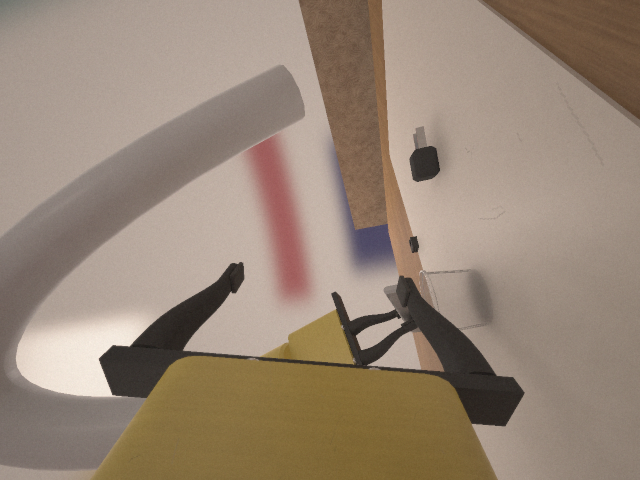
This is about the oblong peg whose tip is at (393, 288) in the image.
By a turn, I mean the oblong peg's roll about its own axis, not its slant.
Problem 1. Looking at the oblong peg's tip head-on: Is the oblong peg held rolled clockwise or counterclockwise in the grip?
clockwise
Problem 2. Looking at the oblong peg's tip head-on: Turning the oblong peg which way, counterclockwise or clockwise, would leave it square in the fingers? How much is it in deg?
counterclockwise, 18.4°
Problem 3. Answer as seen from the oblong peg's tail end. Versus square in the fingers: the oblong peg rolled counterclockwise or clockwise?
counterclockwise
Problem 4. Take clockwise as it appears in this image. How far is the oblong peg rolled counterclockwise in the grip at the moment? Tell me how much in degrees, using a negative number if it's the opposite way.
-18.4
